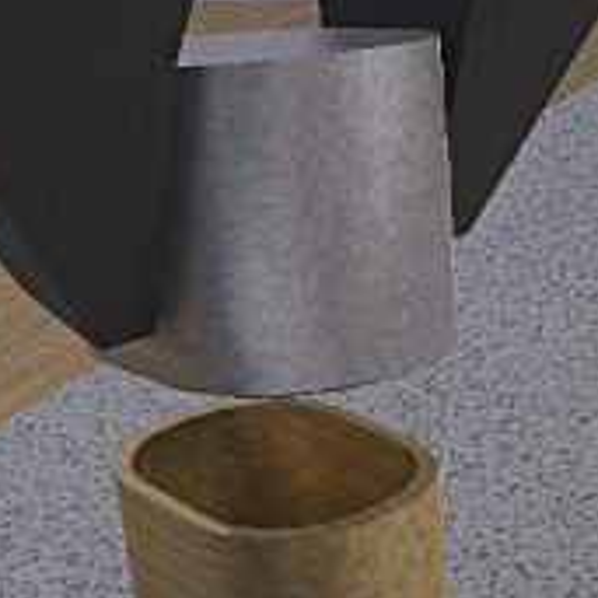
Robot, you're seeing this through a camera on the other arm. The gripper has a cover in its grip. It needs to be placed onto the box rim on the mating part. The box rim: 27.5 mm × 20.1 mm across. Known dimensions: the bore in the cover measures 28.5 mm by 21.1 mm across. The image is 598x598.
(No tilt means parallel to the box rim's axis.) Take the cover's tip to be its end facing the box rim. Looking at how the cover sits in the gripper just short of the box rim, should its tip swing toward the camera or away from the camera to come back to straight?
Its tip should swing 5° away from the camera.
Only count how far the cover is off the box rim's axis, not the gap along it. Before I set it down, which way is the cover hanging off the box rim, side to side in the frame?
Right
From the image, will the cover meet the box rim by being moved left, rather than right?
Yes
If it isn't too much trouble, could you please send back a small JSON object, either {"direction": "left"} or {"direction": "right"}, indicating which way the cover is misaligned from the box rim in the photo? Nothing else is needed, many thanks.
{"direction": "right"}
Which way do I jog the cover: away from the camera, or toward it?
toward
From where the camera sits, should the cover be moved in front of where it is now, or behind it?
in front
